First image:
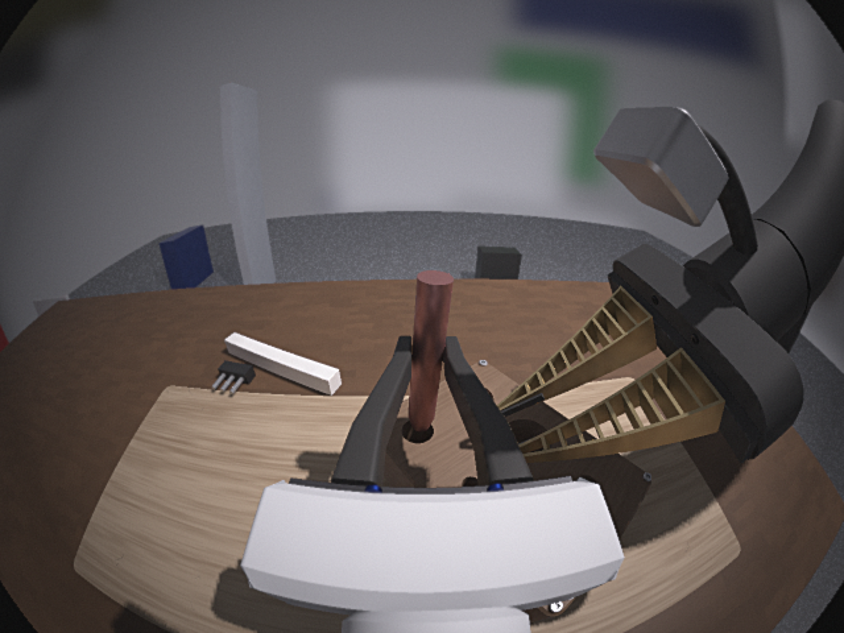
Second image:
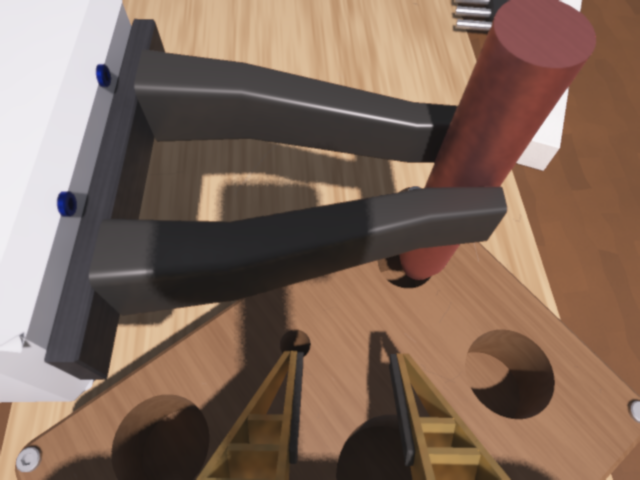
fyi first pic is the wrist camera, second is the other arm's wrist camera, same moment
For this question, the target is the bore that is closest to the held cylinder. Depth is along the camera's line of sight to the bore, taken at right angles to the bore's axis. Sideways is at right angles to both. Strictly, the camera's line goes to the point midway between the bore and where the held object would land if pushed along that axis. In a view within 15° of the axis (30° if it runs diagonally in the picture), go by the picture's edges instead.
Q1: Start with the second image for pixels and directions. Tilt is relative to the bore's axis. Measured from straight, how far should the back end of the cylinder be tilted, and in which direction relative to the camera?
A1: 3°, away from the camera
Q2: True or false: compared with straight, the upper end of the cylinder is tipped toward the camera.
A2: True
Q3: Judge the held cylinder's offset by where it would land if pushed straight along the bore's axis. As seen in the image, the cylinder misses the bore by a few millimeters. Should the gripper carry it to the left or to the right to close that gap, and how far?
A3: To the left, 4.0 mm
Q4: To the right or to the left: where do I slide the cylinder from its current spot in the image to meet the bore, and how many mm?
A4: To the left, 4.0 mm
